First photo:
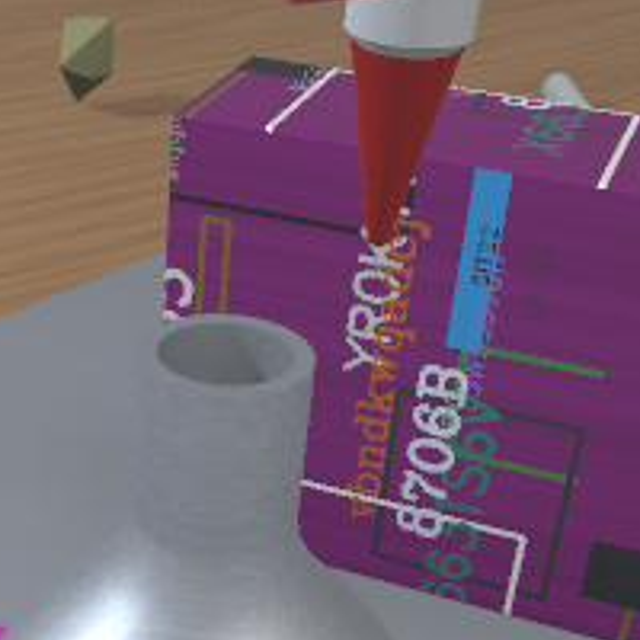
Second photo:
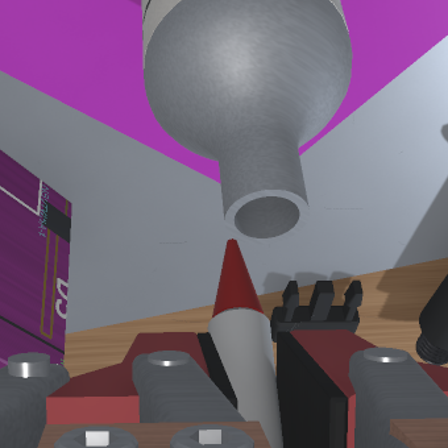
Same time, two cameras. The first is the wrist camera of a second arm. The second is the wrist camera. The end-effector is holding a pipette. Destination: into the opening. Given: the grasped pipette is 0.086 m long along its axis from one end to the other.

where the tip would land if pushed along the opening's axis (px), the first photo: (359, 376)
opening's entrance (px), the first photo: (225, 353)
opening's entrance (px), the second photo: (266, 218)
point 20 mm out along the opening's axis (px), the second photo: (279, 309)
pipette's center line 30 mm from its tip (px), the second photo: (245, 407)
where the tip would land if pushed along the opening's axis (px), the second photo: (226, 187)
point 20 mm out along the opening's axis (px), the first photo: (242, 124)
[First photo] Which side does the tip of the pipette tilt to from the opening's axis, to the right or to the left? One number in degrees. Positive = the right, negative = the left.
-0.8
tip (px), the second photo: (231, 241)
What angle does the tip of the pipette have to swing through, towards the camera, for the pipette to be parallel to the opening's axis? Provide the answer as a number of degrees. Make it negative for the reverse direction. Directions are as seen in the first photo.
-0.6
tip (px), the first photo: (377, 242)
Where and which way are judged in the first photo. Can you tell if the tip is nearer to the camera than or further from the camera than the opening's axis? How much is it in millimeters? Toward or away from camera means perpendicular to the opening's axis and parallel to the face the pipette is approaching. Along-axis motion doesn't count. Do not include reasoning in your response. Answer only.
nearer, 2 mm
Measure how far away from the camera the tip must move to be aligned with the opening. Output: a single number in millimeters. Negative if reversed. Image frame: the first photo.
2
